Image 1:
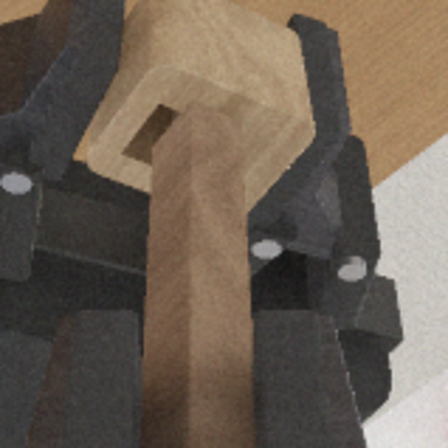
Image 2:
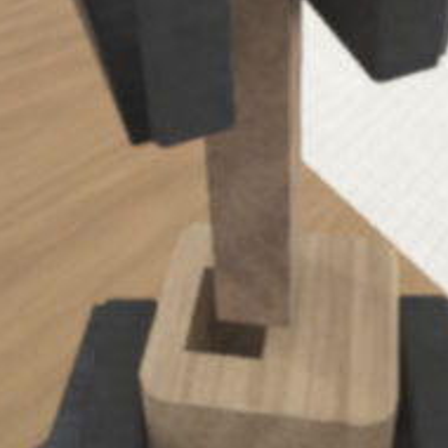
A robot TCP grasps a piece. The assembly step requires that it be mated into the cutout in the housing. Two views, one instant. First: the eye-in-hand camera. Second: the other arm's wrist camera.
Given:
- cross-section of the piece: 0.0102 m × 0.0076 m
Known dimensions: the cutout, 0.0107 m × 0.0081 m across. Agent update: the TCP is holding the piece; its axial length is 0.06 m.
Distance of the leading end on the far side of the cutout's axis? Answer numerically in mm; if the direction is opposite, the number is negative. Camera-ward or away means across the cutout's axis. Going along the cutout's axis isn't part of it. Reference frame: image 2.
+2.9

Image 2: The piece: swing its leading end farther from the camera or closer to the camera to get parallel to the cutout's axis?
closer

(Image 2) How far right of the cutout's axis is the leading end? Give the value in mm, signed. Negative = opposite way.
+3.3

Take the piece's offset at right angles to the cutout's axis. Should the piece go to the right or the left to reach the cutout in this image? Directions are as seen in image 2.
The left
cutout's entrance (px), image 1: x=166, y=139
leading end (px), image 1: x=196, y=132
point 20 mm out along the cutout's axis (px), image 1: x=166, y=263
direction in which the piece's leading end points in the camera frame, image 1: [0.00, -0.60, 0.80]
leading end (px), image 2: x=261, y=285
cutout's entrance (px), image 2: x=231, y=310
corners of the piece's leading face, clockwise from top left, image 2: x=234, y=244, x=300, y=250, x=290, y=330, x=218, y=322
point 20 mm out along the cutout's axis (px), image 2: x=226, y=172
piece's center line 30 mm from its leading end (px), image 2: x=254, y=70
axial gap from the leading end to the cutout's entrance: 0.3 mm
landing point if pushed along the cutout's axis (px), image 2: x=261, y=287
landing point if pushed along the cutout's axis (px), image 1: x=196, y=130
